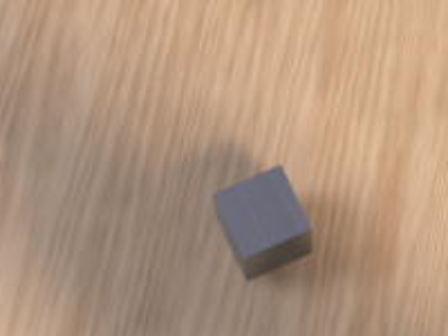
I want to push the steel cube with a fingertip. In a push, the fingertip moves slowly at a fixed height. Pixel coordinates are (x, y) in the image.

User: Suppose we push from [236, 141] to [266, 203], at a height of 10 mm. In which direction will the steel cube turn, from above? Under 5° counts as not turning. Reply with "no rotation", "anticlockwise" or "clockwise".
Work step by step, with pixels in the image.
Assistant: In the image, it goes mostly down.
The center of mass is at [263, 223].
The push's line passes right of the center of mass.
Pushing down, right of the center of mass, turns it clockwise.
Answer: clockwise
